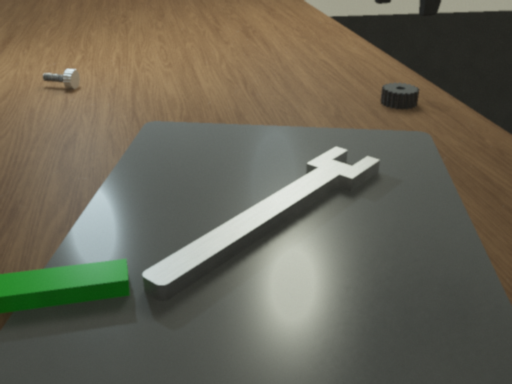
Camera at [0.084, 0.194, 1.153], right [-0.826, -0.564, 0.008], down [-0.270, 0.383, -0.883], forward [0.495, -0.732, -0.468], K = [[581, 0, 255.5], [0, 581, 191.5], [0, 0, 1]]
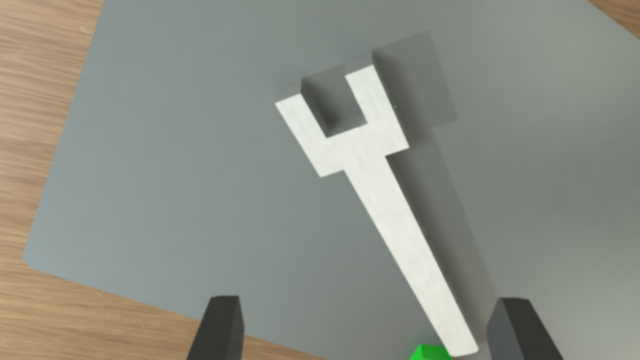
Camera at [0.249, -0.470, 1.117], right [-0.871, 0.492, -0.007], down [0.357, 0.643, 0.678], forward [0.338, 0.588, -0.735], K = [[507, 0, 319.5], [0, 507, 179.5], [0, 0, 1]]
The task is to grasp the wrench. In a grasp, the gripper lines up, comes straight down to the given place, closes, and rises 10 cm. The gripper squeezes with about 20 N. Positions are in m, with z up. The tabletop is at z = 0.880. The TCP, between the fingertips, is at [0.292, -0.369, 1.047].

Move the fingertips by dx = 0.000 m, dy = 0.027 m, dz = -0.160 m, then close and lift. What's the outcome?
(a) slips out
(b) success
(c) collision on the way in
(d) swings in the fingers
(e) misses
d

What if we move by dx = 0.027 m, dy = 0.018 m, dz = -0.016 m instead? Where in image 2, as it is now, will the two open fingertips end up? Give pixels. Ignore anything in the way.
[211, 319] and [411, 320]

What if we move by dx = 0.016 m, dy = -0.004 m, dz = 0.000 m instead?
[182, 320] and [426, 322]
